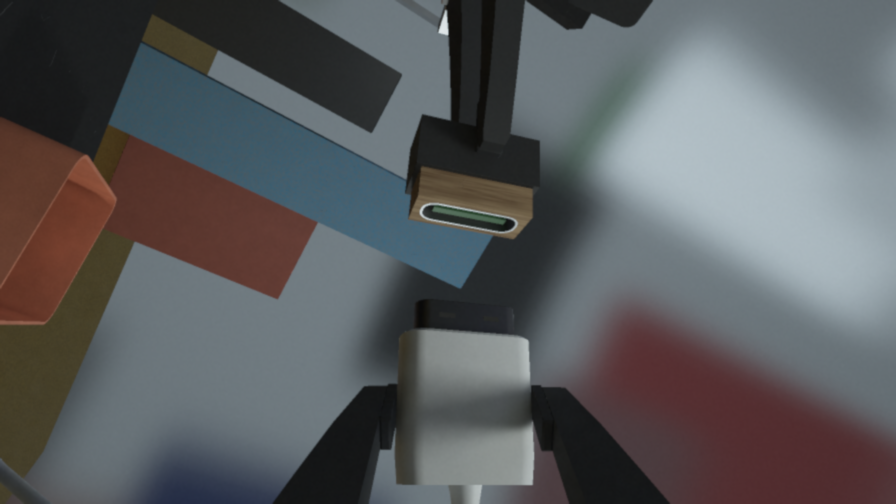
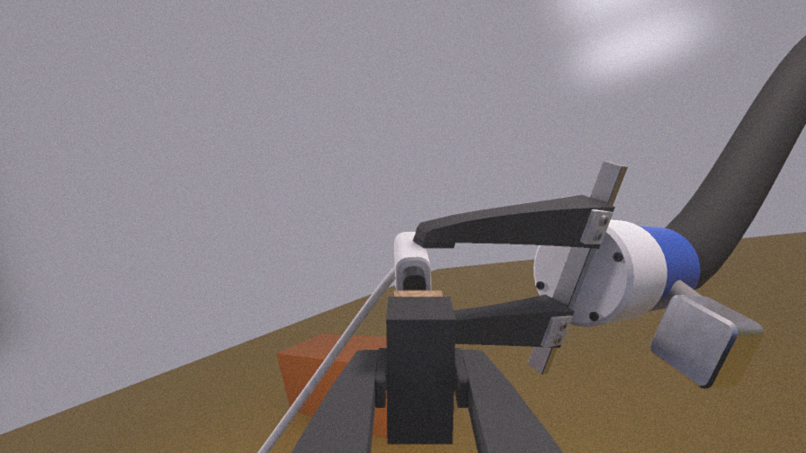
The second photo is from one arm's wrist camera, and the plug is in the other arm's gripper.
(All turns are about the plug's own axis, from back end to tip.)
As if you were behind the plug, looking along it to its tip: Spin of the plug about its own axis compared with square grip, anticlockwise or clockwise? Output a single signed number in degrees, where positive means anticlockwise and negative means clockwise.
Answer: -17

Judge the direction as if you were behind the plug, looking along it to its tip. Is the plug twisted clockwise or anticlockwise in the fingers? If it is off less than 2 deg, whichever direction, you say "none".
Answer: Clockwise

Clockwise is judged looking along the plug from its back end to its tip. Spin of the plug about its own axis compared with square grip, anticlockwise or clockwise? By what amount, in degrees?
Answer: Clockwise, 17 deg
